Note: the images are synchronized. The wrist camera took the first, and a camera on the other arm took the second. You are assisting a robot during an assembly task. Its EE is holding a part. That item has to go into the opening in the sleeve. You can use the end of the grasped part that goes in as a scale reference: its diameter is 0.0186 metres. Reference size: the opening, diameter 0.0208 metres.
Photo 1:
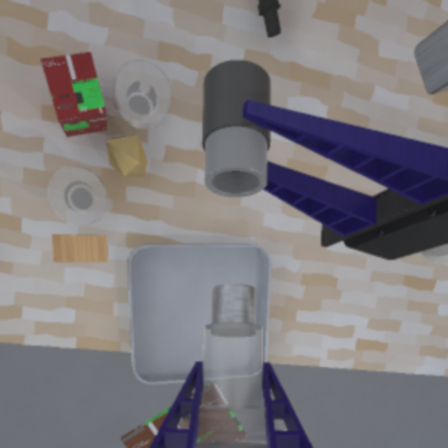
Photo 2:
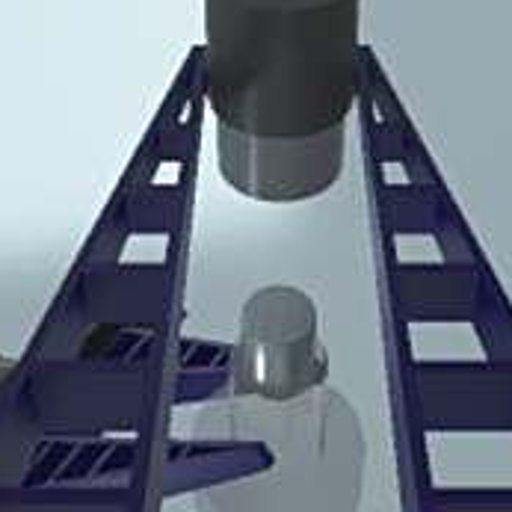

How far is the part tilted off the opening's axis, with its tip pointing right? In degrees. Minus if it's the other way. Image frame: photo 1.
0
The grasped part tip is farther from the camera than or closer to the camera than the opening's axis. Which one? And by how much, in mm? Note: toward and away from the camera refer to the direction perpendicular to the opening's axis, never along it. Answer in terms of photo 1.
0.0 mm
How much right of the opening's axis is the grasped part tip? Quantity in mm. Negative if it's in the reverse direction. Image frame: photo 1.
0.0
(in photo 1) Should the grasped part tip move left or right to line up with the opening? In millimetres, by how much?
0.0 mm
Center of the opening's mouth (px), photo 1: [235, 183]
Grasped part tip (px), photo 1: [234, 289]
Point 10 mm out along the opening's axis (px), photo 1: [235, 205]
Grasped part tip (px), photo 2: [278, 313]
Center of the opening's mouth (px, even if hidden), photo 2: [280, 160]
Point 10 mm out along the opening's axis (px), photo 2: [280, 195]
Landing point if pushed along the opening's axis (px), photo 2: [280, 160]
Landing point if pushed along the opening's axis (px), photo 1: [235, 183]
